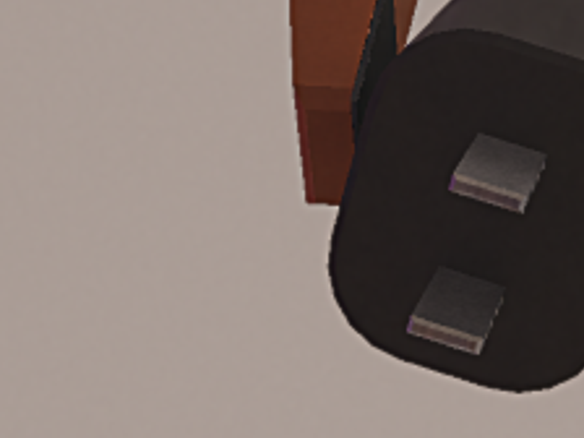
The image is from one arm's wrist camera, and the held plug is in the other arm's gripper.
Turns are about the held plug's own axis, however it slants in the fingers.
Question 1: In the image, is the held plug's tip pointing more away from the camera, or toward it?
Toward

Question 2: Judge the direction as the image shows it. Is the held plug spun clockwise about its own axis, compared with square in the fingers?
Yes

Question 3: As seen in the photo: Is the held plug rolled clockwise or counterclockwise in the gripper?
Clockwise

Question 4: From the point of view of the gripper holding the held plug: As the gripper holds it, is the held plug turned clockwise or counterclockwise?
Counterclockwise
